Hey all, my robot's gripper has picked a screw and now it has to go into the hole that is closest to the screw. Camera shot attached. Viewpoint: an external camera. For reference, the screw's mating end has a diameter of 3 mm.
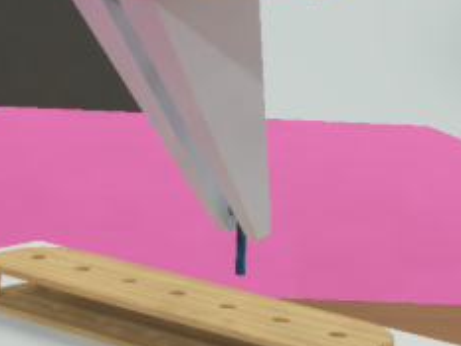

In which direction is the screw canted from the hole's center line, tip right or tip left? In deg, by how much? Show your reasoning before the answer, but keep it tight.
Tip at (240, 274)
10 mm back along its center line: (241, 237)
If it were straight, that would be at (243, 238)
The difference has a component of 1.9 px left
At about 3.78 px/mm, that's 1.9 / 3.78 = 0.5 mm
Its tail end leans asin(0.5 / 10) = 3° that way, so its tip points right
Final answer: Right, 3 deg
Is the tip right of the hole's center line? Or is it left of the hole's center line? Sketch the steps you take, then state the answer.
Tip at (240, 274), hole at (227, 306)
Gap along the axis ≈ 9.8 mm
Pushed straight in, it lands at (237, 309)
Its miss has a component of 9.6 px right
Scale that way ≈ 3.72 px/mm
Offset = 9.6 / 3.72 = 2.6 mm
Final answer: Right
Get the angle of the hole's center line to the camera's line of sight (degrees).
75 deg
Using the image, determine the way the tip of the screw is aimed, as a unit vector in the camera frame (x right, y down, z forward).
[-0.03, 0.98, 0.20]
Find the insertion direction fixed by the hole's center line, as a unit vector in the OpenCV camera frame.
[-0.07, 0.97, 0.25]
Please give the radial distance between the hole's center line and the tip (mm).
4.0 mm
